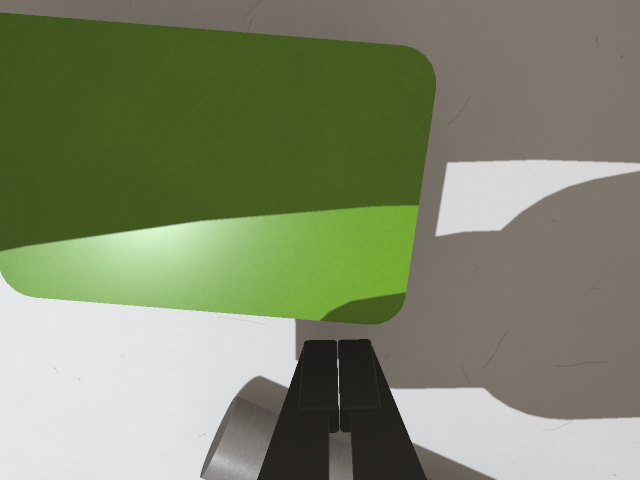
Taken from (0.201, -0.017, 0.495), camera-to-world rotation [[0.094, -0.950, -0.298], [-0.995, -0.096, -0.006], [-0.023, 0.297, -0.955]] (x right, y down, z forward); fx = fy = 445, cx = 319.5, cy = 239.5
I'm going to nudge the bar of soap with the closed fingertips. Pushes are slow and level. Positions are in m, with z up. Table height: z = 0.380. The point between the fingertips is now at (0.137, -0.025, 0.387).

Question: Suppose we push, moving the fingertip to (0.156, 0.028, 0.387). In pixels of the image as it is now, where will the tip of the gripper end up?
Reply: (142, 266)

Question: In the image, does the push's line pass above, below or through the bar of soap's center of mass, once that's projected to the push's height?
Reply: Below it

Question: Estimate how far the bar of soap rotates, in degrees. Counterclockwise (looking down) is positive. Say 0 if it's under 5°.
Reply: -8

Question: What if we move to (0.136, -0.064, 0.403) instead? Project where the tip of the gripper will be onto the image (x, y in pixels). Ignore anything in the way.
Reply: (498, 402)

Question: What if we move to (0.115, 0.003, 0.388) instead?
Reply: (231, 410)
